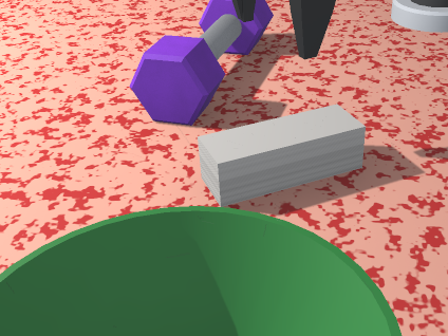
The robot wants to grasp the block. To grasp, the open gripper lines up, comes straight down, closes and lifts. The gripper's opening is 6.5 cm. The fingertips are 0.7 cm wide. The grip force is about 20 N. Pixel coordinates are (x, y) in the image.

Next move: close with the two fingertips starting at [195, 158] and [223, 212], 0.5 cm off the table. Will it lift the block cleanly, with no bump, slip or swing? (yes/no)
yes
